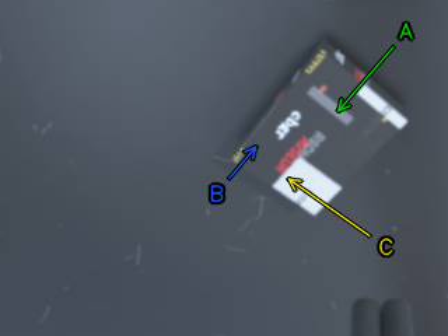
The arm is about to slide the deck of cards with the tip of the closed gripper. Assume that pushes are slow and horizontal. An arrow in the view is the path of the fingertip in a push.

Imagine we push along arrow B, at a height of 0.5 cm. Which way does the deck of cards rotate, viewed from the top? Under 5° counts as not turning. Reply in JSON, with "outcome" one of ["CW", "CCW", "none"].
{"outcome": "CW"}
